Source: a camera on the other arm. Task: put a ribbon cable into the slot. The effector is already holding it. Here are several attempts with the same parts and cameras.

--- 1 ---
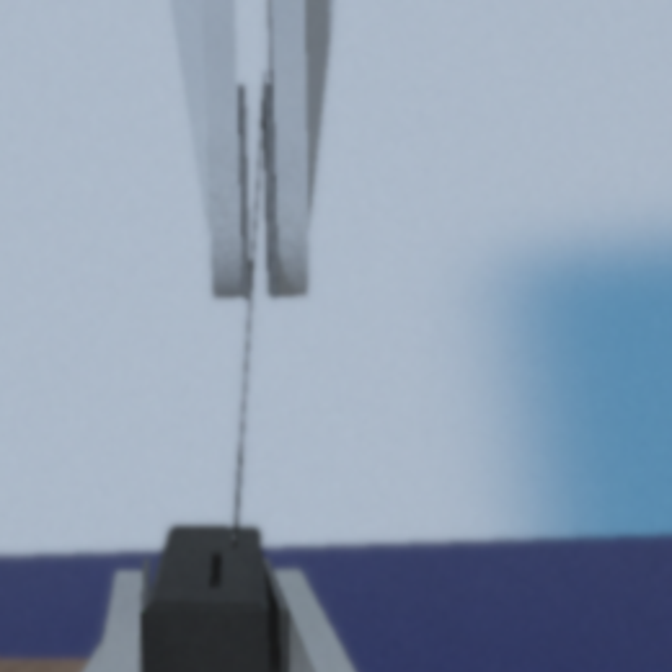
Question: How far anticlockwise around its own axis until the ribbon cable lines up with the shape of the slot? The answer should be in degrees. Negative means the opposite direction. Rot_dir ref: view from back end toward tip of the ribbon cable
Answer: 0
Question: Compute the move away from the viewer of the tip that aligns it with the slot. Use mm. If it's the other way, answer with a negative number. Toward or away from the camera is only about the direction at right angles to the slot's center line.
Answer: 9.8
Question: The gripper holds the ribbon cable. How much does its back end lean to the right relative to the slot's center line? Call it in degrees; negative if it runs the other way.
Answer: 4
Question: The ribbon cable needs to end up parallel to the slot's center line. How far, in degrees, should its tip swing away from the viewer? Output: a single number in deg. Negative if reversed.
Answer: 3
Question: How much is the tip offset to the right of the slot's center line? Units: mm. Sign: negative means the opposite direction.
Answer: 2.5
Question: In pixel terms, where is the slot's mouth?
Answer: [215, 568]
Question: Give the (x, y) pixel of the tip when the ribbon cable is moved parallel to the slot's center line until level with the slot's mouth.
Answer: [235, 588]

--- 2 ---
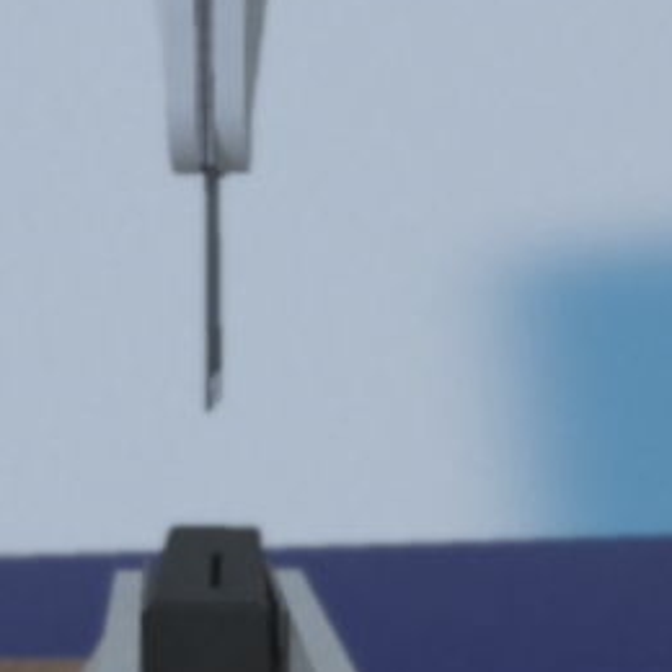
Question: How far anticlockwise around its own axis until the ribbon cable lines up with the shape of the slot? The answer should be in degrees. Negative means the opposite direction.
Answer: 4
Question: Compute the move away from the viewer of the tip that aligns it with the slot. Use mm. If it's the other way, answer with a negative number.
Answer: 5.1
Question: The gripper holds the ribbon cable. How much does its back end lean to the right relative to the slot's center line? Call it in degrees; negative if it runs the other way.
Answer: 0
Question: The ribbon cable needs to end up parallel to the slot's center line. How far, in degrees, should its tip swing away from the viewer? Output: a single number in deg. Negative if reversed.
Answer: 0
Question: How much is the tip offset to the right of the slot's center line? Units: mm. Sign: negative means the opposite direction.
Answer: 0.1
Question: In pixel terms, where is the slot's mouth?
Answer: [215, 568]
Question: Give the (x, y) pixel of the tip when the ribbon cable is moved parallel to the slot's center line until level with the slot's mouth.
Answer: [216, 578]
